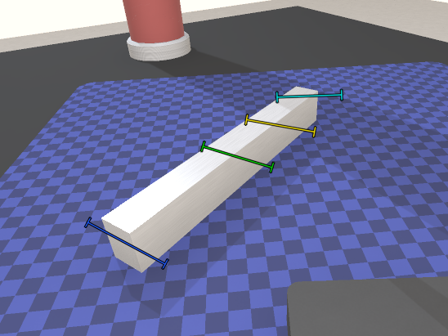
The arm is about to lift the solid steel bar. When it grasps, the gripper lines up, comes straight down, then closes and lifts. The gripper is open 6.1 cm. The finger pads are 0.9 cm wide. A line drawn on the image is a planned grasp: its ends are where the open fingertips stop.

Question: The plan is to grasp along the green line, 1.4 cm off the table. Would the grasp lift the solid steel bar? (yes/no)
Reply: yes
